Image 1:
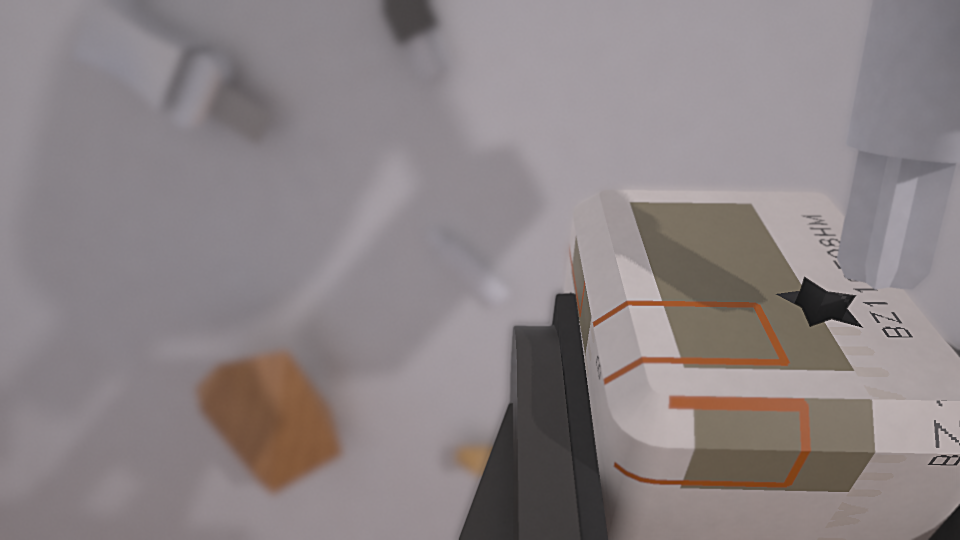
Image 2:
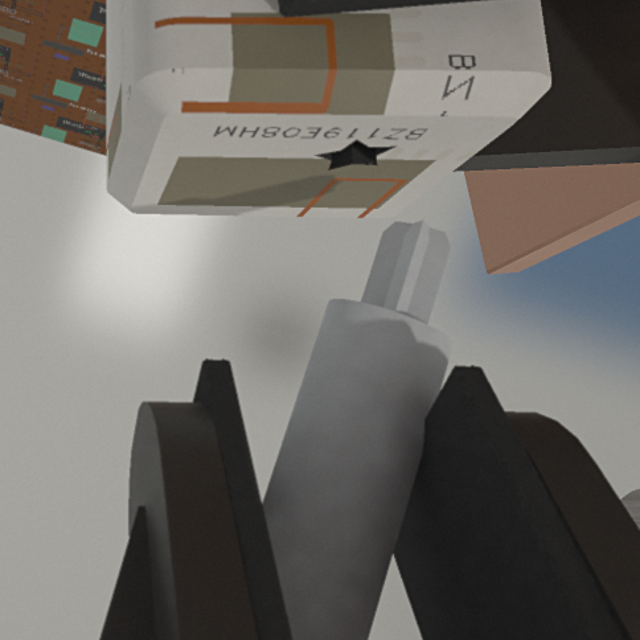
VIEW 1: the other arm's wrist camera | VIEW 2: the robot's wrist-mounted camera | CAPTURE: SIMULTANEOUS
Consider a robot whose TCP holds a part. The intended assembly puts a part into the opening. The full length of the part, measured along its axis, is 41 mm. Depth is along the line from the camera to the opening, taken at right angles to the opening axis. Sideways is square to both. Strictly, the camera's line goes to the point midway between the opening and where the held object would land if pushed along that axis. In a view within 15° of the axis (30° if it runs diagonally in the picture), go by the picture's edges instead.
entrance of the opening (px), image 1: (821, 303)
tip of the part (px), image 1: (879, 281)
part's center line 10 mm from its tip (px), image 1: (913, 127)
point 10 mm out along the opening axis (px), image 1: (871, 194)
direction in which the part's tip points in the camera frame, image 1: [0.00, 0.95, 0.30]
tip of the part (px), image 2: (418, 229)
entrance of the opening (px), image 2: (354, 155)
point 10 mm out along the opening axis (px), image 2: (363, 269)
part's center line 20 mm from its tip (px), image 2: (348, 456)
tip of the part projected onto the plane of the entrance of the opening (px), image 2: (412, 158)
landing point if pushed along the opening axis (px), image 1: (844, 349)
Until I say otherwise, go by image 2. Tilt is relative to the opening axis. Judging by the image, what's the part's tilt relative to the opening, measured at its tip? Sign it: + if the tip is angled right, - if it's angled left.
19°
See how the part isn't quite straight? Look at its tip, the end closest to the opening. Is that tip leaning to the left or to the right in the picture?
Right
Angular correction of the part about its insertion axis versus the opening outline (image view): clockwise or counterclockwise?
counterclockwise
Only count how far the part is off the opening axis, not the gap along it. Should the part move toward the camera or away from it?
toward
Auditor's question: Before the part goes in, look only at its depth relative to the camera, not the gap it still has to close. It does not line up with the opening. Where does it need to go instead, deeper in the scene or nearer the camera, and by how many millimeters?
Nearer the camera, 2 mm
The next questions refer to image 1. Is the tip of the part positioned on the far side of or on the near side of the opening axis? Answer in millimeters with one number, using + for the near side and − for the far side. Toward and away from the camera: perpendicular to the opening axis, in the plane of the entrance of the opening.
+4
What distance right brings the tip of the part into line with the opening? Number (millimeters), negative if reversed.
-3
